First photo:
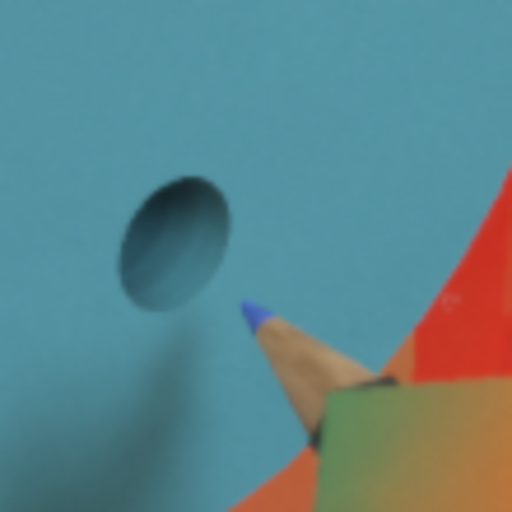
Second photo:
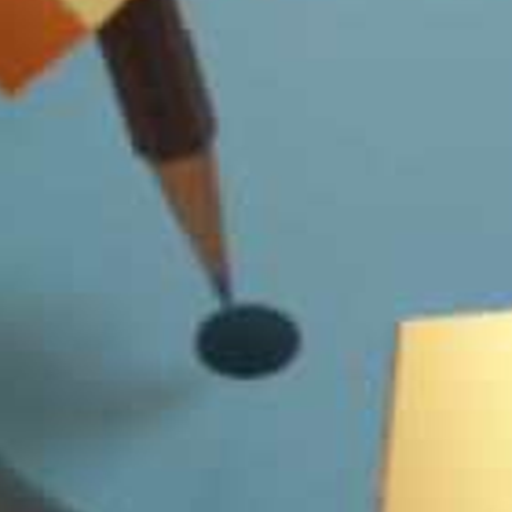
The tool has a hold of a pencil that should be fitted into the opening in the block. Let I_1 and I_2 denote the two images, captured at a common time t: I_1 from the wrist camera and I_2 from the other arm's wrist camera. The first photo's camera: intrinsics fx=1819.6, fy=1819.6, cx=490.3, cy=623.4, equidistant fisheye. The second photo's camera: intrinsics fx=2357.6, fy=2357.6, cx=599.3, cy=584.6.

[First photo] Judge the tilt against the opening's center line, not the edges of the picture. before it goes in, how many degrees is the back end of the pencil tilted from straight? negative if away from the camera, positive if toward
+13°
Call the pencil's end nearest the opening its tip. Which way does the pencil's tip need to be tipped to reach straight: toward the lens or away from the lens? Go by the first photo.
Toward the lens, by 13°.
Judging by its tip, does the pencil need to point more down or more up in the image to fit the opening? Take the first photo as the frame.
down
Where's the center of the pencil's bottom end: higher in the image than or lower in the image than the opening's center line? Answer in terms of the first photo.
Lower
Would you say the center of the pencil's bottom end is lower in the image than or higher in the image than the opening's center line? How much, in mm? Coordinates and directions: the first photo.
Lower, 1 mm
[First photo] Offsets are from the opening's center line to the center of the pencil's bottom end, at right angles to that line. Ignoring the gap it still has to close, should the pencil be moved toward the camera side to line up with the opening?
Yes
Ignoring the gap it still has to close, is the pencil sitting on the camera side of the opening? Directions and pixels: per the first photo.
No
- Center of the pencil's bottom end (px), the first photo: (244, 304)
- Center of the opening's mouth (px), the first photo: (175, 245)
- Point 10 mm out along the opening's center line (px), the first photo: (272, 296)
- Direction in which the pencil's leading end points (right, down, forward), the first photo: [-0.52, -0.56, 0.65]
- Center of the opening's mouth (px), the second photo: (247, 341)
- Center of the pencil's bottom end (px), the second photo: (229, 310)
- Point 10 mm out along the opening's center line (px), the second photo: (240, 262)
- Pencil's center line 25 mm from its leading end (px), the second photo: (151, 62)
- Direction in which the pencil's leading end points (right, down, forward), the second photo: [0.16, 0.76, 0.63]
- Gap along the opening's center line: 6 mm
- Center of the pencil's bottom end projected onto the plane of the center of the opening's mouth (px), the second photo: (234, 359)
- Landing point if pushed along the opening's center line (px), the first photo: (185, 272)
